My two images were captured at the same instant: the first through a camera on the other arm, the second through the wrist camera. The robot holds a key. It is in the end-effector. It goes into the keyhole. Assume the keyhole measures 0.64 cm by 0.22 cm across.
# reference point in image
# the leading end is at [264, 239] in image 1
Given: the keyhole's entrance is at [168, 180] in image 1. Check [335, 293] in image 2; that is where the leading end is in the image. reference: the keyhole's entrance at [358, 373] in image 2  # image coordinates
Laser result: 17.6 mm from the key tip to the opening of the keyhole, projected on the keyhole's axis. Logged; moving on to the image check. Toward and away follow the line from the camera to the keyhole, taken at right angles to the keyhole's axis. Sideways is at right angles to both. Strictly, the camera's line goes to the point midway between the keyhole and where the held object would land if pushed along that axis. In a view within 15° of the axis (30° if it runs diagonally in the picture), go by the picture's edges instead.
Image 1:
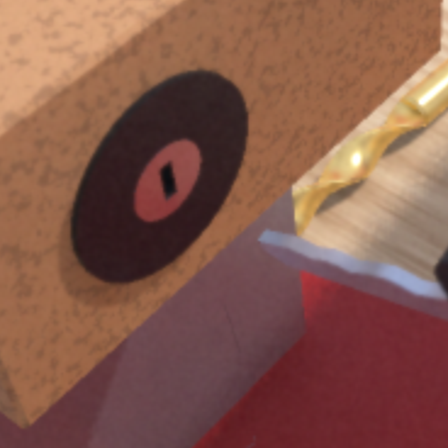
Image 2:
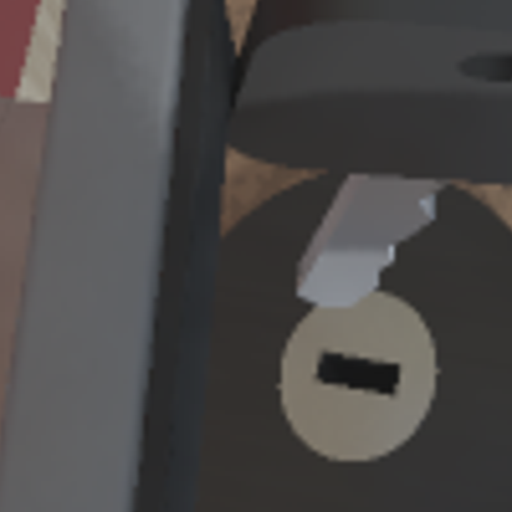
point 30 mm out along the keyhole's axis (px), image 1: [344, 293]
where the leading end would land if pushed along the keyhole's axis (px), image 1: [163, 175]
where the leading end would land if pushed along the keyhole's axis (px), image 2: [379, 370]
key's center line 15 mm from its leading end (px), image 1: [351, 268]
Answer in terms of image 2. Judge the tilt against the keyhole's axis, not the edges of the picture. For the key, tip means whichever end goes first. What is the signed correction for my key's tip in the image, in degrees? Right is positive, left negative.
14°
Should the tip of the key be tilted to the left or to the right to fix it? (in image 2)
The tip should be tilted to the right.
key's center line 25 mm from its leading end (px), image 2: [400, 190]
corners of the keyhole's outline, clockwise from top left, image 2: [321, 350], [402, 365], [395, 396], [314, 381]
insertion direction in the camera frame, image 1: [-0.80, -0.46, 0.38]
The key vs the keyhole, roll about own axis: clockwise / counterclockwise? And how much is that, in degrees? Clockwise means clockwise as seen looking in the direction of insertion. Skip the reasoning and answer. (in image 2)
11° counterclockwise
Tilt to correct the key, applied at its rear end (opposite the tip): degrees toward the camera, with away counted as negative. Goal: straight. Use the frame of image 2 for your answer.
-15°
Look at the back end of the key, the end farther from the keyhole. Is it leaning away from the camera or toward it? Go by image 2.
Toward it
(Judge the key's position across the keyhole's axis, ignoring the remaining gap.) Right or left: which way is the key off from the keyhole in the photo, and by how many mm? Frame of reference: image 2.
Right, 1.4 mm
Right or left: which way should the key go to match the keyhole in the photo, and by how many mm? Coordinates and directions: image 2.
Left, 1.4 mm
